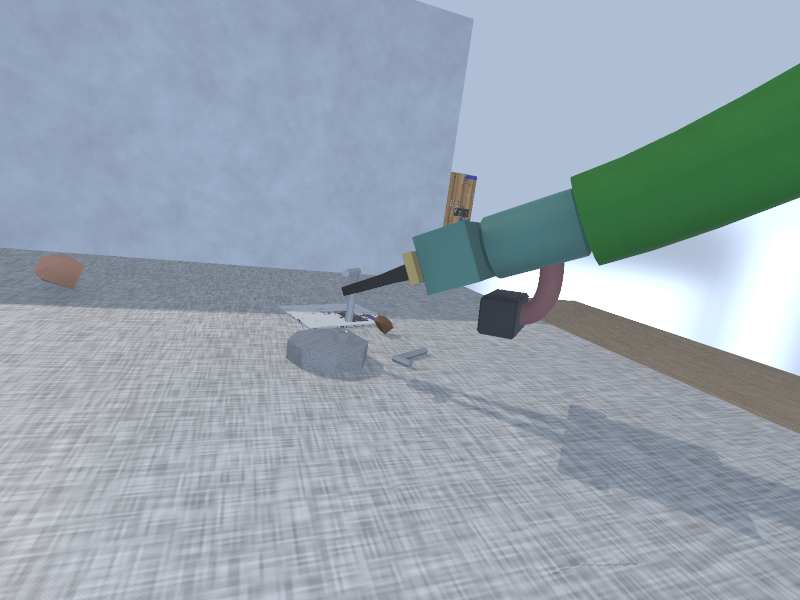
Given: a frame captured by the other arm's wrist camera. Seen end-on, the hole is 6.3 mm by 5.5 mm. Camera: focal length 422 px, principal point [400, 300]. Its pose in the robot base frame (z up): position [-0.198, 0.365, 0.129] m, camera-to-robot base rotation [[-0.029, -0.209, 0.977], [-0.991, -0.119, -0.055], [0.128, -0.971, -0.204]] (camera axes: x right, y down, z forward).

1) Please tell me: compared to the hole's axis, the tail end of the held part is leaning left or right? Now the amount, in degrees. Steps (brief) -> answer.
Tip at [348, 321]
30 mm back along its center line: [354, 283]
If it were straight, that would be at [352, 283]
The difference has a component of 1.7 px right
At about 1.33 px/mm, that's 1.7 / 1.33 = 1.3 mm
Its tail end leans asin(1.3 / 30) = 2° that way, so its tip points left
So: Right, 2°

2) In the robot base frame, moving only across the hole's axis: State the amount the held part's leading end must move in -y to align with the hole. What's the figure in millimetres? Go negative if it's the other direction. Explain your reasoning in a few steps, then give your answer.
Move right ≈ -3.3 mm, along [0.07, -1.00, 0.00]
Move away from the camera ≈ -0.7 mm, along [1.00, 0.07, 0.00]
y: -3.3 × -1.0 + -0.7 × 0.07 = 3.3 mm
So: -3.3

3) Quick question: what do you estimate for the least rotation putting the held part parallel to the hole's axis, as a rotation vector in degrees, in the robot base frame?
[-3, 3, 0]

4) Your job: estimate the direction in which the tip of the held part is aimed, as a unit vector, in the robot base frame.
[0.06, 0.05, -1.00]

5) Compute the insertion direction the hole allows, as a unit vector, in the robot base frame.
[0.00, 0.00, -1.00]

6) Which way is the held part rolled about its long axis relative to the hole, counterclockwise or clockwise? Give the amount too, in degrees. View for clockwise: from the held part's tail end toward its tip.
Can't tell exactly from this view: probably between 22° clockwise and 38° counterclockwise. I'd look again from closer, or from another side.
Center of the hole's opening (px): [342, 331]
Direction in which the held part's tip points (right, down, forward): [-0.18, 0.95, 0.26]
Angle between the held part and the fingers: 61°
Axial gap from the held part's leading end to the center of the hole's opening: 8.4 mm
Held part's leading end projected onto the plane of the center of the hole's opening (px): [347, 331]
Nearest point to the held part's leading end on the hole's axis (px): [344, 320]
